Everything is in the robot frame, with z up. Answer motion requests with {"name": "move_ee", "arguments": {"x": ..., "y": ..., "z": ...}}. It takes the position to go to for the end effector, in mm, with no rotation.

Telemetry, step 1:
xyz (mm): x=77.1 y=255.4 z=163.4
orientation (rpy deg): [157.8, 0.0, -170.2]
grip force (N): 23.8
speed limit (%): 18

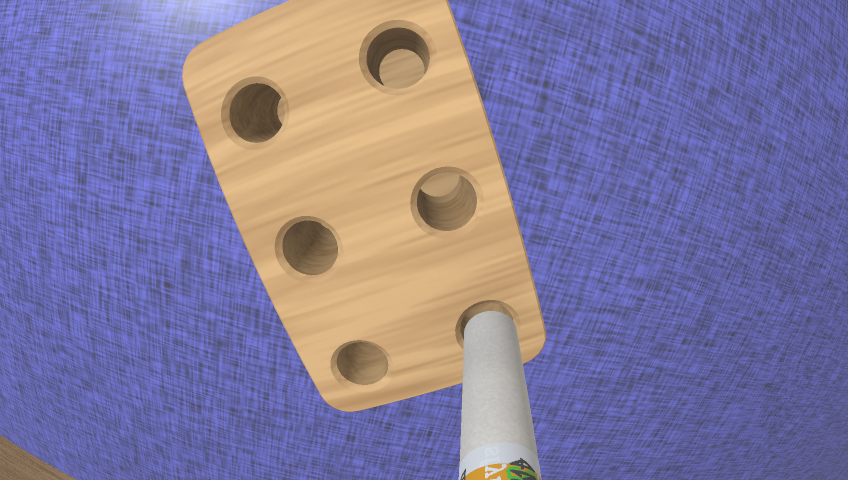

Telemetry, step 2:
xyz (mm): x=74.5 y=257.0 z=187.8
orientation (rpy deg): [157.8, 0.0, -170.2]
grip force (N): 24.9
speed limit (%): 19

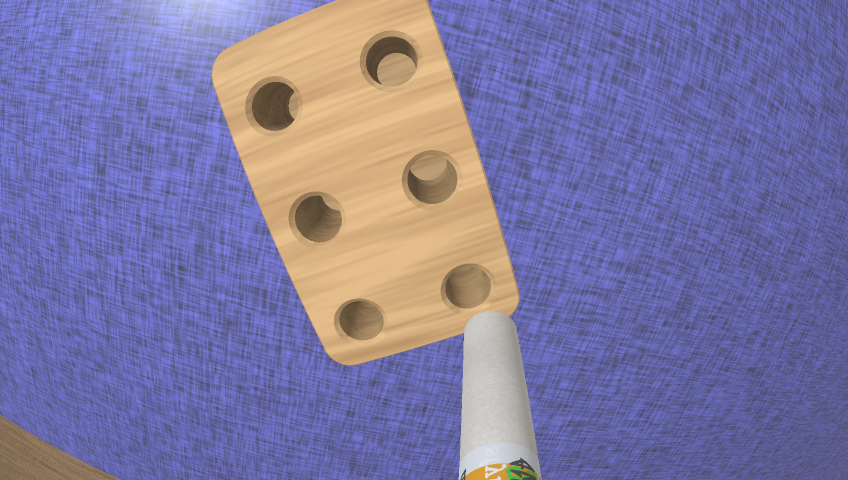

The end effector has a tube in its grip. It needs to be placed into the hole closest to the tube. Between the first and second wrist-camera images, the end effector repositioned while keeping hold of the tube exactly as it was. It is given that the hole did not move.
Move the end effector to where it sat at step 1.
{"name": "move_ee", "arguments": {"x": 77.1, "y": 255.4, "z": 163.4}}

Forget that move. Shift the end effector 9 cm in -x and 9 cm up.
{"name": "move_ee", "arguments": {"x": -15.5, "y": 257.0, "z": 277.8}}
